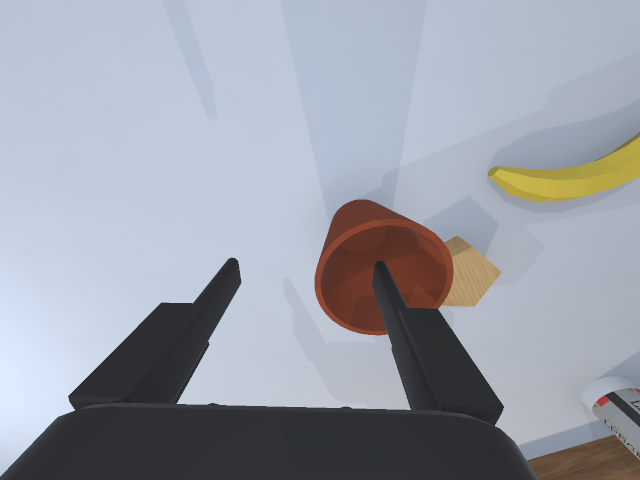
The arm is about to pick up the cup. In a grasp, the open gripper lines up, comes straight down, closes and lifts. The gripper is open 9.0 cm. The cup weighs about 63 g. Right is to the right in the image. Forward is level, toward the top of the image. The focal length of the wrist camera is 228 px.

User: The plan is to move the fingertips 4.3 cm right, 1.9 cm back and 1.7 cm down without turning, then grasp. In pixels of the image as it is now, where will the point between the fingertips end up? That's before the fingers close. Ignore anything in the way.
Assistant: (363, 281)

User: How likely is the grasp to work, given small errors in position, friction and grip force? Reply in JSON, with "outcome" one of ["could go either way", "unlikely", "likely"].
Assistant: {"outcome": "likely"}

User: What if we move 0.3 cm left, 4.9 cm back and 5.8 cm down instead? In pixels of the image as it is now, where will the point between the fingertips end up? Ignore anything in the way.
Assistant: (308, 283)

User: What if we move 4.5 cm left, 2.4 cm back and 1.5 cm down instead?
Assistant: (251, 288)

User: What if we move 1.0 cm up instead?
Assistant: (305, 281)

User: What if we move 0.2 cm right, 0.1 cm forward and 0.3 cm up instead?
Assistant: (308, 274)

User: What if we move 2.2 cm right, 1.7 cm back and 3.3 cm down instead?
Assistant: (335, 269)

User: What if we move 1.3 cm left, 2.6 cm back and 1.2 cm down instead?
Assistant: (291, 293)

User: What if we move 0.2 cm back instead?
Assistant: (307, 275)

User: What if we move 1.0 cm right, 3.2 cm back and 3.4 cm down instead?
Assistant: (322, 283)
